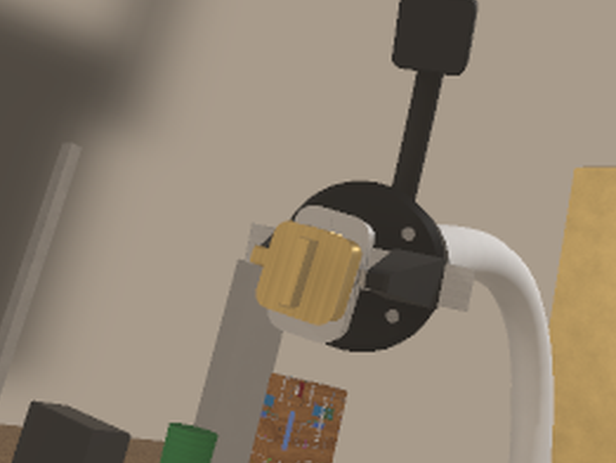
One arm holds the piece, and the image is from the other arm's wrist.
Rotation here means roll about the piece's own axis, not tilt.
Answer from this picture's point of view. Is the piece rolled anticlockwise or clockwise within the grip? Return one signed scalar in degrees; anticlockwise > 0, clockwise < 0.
-6
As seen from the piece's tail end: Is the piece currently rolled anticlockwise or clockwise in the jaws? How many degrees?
anticlockwise, 6°
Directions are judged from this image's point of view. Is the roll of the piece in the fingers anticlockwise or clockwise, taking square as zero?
clockwise
